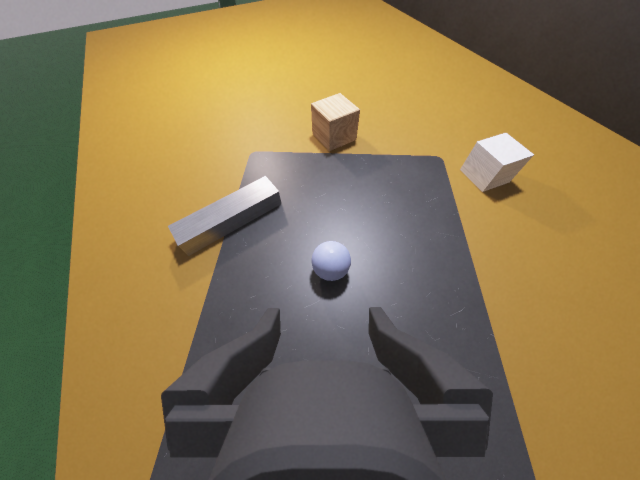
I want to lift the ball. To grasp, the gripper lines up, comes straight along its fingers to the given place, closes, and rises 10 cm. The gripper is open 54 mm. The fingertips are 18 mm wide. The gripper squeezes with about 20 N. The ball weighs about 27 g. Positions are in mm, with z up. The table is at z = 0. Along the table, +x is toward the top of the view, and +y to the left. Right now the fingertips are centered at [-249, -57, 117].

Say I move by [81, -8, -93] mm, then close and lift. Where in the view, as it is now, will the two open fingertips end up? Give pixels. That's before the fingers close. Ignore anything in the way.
[306, 265] and [355, 265]

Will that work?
Yes
